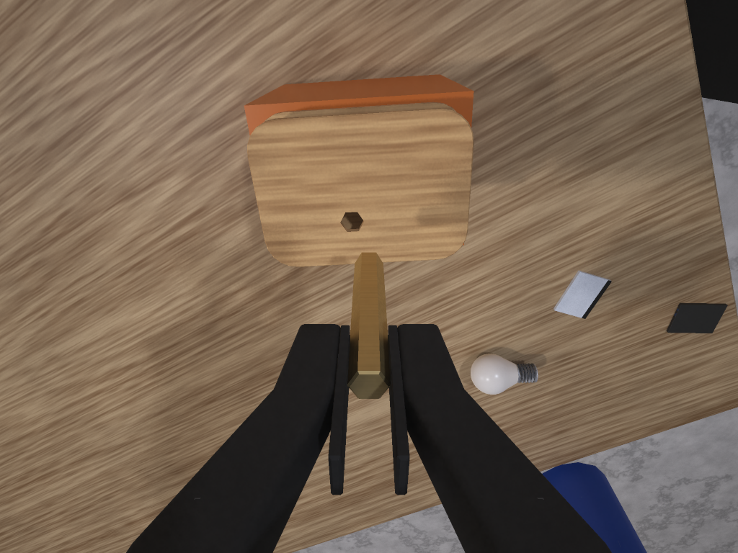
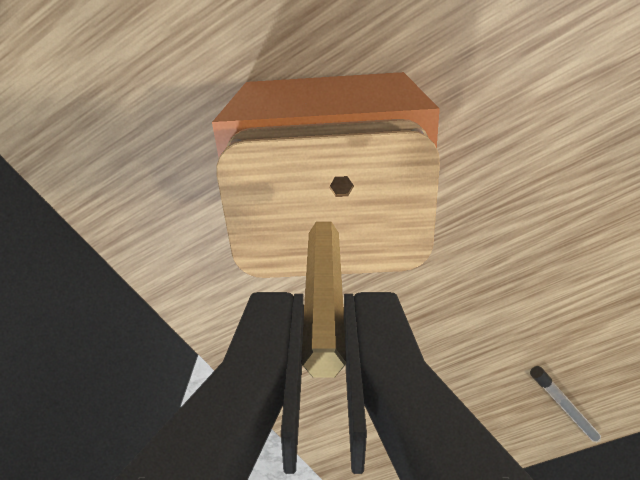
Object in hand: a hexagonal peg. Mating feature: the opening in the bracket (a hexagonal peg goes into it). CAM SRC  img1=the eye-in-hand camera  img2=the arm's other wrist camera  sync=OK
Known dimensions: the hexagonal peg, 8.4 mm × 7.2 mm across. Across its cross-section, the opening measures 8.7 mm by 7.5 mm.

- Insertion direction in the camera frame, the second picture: [0.00, -0.50, 0.87]
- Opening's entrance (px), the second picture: (341, 186)
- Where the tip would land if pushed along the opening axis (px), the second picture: (323, 187)
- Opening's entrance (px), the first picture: (352, 222)
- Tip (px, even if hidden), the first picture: (368, 262)
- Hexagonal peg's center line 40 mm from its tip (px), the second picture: (323, 328)
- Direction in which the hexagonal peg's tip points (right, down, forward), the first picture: [0.00, -0.50, 0.87]
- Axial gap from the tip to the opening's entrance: 31.7 mm
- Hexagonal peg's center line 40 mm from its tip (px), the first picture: (368, 352)
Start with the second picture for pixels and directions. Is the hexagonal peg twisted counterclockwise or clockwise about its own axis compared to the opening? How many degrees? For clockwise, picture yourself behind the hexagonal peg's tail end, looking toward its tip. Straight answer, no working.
Clockwise, 3°
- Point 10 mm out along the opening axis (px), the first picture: (351, 233)
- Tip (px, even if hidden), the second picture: (323, 232)
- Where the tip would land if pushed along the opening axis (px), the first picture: (368, 221)
